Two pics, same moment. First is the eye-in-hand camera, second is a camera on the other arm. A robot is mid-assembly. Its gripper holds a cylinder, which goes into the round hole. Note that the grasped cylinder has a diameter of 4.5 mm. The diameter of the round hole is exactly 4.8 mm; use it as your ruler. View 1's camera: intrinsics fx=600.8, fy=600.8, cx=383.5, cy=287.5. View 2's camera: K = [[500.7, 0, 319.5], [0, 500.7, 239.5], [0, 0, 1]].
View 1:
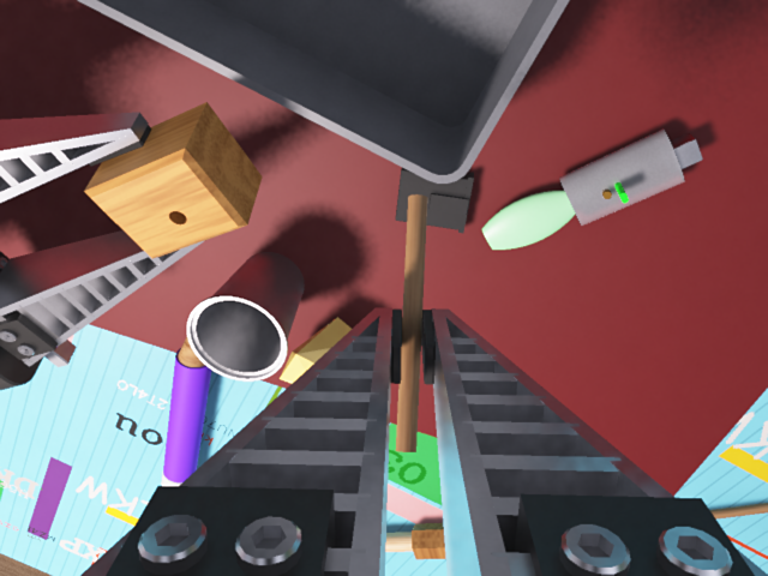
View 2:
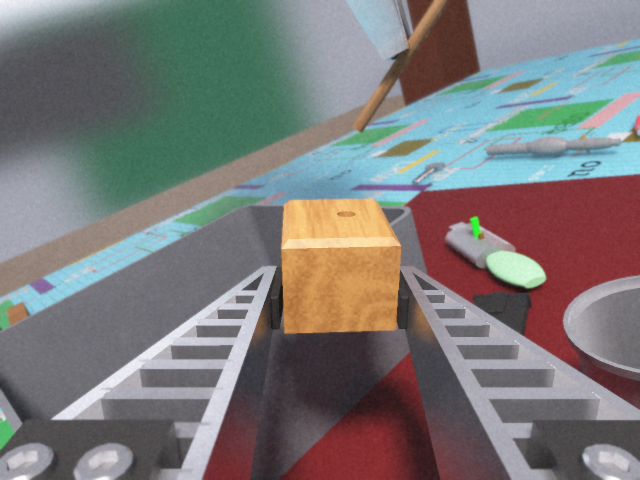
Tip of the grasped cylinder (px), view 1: x=417, y=197
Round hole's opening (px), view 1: x=177, y=218
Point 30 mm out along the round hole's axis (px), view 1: x=142, y=301
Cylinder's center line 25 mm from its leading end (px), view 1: x=412, y=305
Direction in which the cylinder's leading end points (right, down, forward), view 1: [0.05, -0.98, 0.17]
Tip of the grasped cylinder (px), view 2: x=357, y=128
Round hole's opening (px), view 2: x=346, y=214
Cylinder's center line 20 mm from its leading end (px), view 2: x=388, y=82
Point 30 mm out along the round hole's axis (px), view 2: x=348, y=92
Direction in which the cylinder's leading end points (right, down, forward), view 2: [-0.50, 0.70, 0.51]
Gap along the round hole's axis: 12 mm
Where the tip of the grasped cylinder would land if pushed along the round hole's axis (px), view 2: x=357, y=159
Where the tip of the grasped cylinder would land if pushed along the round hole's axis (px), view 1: x=418, y=167
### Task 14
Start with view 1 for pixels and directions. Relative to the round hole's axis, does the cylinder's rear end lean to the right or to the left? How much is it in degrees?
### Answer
8° right
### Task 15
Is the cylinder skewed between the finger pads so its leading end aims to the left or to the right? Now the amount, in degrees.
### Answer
2° right
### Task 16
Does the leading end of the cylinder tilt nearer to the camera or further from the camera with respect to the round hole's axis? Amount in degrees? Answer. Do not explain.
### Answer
32° nearer
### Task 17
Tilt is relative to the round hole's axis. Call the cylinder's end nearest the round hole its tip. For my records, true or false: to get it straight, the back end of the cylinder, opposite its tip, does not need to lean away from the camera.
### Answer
True
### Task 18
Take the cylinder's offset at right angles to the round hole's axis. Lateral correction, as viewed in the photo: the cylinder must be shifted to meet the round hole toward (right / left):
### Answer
Left
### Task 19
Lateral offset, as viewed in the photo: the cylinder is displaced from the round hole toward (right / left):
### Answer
Right
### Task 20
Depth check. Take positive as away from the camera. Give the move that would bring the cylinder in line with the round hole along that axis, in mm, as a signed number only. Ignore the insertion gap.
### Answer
+36
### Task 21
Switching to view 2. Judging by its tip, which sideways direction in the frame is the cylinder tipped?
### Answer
Left
